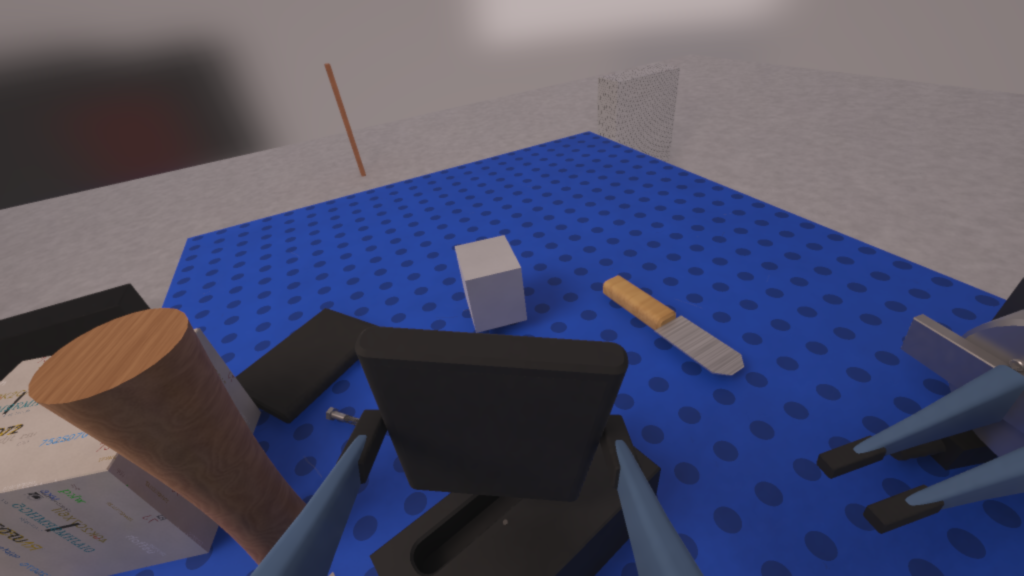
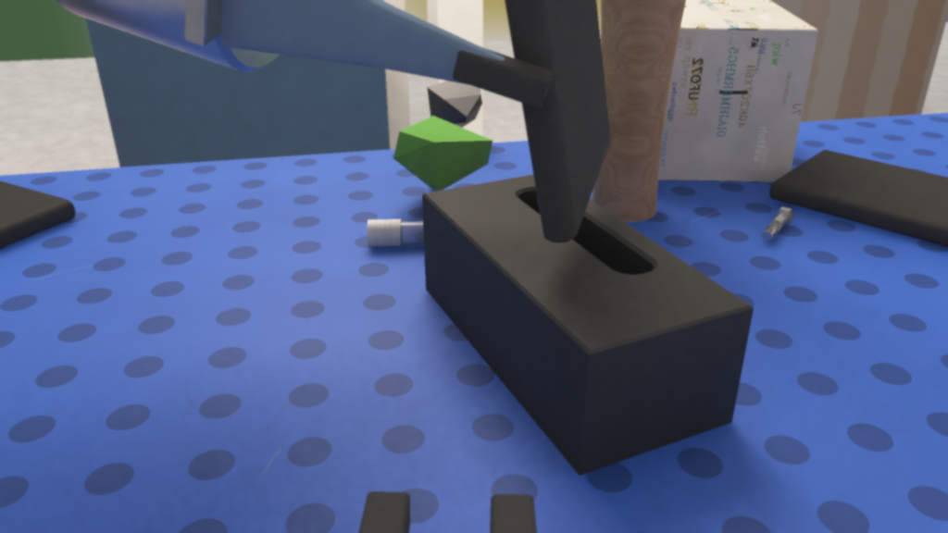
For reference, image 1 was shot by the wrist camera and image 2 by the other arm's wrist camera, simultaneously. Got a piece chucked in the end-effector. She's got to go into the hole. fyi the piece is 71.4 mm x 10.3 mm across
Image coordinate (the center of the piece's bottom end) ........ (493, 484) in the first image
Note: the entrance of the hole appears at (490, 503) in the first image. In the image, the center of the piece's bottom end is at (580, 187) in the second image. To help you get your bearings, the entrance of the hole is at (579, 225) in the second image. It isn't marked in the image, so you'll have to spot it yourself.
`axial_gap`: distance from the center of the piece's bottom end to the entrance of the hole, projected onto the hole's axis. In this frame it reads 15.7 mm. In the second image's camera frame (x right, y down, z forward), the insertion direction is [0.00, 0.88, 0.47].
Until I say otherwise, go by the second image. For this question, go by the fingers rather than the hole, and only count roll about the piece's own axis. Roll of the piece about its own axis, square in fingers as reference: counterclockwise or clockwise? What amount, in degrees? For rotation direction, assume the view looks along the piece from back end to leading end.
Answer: Clockwise, 3°

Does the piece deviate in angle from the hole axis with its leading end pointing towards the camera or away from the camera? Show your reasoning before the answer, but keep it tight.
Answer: If it were straight, the piece would be seen about 68° from end-on
It's seen about 62° from end-on
Its back end leans 68 - 62 = 6° towards the camera, so its leading end points away from the camera
So: Away

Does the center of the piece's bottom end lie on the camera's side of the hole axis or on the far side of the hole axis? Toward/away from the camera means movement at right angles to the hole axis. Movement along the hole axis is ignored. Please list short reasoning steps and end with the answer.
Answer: The second image: leading end at (580, 187), hole at (579, 225)
The first image: leading end at (493, 484), hole at (490, 503)
Let g be the gap along the axis, d the offset away from the second image's camera, and s the offset to the right in the second image
s ≈ -0.5 mm
In the second image it looks 12.7 mm out along the axis: 0.91 g + 0.42 d = 12.7
In the first image it looks 3.6 mm across the axis (right is positive): -0.98 d + 0.21 s = 3.6
Solving: g = 15.7 mm, d = -3.8 mm
So: Camera's side

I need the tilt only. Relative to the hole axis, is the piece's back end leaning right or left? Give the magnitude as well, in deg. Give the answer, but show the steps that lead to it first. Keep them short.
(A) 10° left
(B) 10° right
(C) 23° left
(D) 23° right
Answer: Leading end at (580, 187)
50 mm back along its center line: (561, 41)
If it were straight, that would be at (590, 35)
The difference has a component of 28.0 px left
At about 3.31 px/mm, that's 28.0 / 3.31 = 8.5 mm
Its back end leans asin(8.5 / 50) = 10° that way, so its leading end points right
So: A

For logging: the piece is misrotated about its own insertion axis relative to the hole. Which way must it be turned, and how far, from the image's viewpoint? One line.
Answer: counterclockwise 43 degrees

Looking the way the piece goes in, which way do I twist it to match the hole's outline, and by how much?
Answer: Counterclockwise, 43°
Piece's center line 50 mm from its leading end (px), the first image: (492, 428)
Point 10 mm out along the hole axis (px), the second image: (581, 198)
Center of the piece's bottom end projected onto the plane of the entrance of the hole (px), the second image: (578, 229)
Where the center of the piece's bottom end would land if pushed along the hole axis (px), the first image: (498, 502)

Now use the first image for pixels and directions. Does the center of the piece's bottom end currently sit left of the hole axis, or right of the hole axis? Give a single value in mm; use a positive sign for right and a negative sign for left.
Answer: 3.6

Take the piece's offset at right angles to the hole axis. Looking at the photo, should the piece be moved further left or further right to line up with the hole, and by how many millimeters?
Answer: Further left, 3.6 mm
